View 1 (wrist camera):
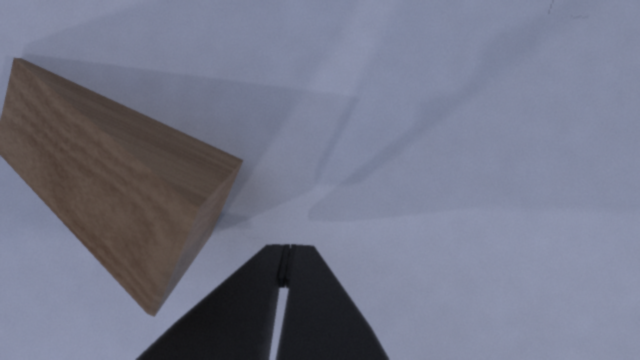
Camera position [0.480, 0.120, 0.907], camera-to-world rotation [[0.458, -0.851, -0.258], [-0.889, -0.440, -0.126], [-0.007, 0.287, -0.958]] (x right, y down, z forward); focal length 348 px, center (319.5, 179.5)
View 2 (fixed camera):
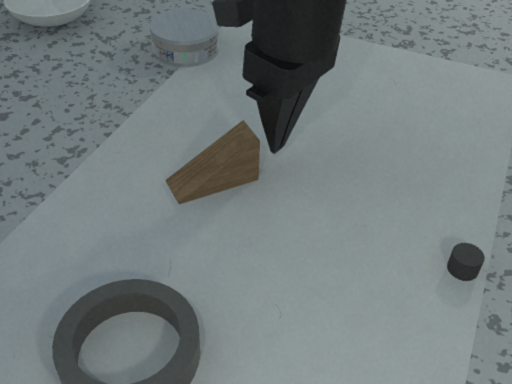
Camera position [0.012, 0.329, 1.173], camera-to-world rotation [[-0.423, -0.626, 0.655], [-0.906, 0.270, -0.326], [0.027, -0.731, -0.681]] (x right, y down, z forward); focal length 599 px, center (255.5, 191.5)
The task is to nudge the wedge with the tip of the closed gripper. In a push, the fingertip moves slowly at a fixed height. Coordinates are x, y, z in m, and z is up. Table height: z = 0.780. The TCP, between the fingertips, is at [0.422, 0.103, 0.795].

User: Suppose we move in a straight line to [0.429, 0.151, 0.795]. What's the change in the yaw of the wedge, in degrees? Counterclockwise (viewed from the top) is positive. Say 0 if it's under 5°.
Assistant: 7

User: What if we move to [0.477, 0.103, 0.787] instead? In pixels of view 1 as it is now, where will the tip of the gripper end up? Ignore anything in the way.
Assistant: [363, 106]

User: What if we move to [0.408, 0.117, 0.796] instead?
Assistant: [238, 264]
